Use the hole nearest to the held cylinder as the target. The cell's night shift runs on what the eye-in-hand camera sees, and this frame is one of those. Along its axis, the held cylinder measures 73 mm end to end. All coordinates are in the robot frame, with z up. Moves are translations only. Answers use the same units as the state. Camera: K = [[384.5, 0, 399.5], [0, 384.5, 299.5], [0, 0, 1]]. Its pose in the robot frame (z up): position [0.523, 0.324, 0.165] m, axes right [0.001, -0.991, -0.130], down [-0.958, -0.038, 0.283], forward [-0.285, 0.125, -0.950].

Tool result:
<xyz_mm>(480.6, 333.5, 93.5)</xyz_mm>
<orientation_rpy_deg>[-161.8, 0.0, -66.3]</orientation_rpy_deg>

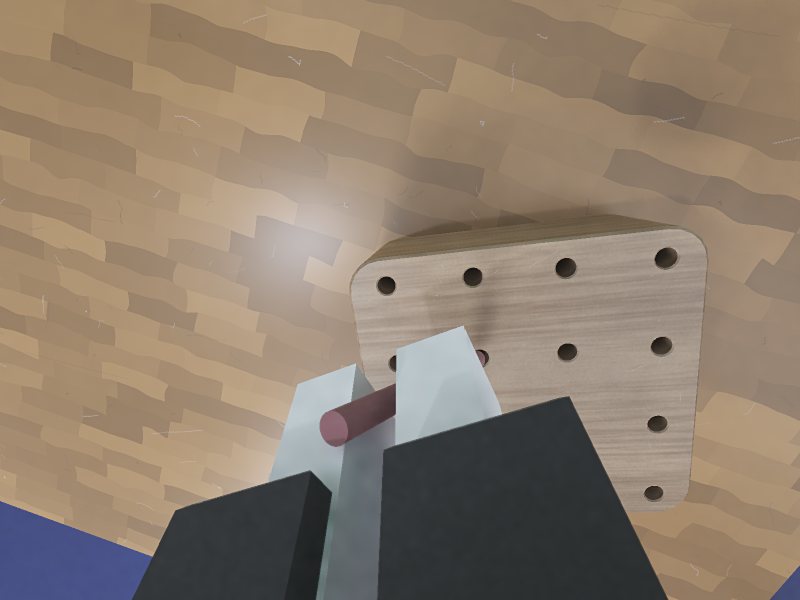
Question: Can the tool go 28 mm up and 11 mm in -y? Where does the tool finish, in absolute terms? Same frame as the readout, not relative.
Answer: (480.6, 322.5, 121.5)
